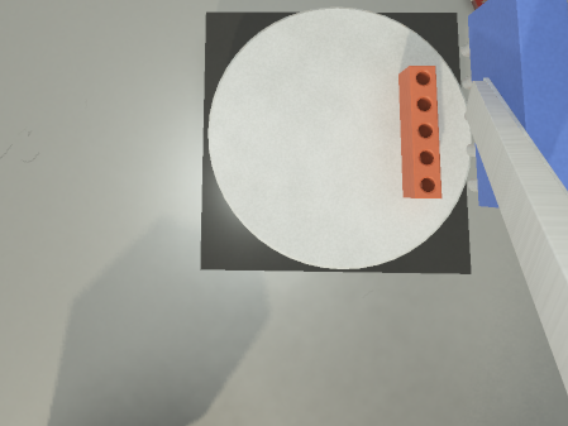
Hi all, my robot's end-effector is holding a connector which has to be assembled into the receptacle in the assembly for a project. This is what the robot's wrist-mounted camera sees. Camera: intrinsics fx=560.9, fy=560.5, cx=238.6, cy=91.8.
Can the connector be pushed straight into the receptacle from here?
Yes. It's lined up and straight, so slide it straight in.
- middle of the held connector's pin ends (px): [470, 116]
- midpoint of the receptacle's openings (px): [425, 130]
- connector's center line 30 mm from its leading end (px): [532, 96]
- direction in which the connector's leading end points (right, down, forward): [0.03, 0.17, 0.99]
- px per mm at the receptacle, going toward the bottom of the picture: 3.4
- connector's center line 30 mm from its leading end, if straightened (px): [532, 96]
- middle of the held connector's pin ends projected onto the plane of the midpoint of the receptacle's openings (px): [426, 130]
